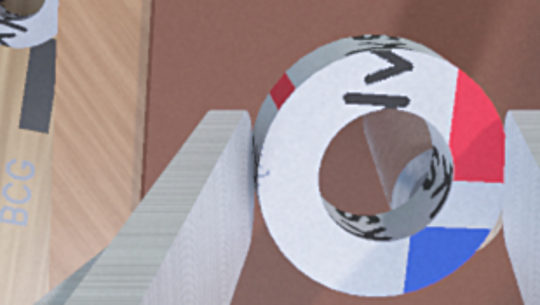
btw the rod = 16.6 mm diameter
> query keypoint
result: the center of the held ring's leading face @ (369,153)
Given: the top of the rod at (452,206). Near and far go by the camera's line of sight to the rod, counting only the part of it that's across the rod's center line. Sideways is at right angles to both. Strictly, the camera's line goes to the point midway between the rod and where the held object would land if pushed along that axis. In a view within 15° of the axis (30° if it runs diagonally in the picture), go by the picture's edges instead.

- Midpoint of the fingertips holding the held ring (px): (378,163)
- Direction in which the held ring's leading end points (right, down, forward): [-0.20, -0.28, 0.94]
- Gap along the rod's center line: 4 mm
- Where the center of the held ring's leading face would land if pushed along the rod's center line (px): (367,146)
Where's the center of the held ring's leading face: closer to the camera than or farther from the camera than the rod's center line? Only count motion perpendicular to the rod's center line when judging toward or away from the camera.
Closer
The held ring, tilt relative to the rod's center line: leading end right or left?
Left
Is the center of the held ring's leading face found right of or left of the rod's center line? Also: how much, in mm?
Left, 7 mm
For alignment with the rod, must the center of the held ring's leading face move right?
Yes
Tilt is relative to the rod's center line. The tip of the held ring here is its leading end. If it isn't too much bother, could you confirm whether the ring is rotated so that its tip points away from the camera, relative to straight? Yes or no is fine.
No
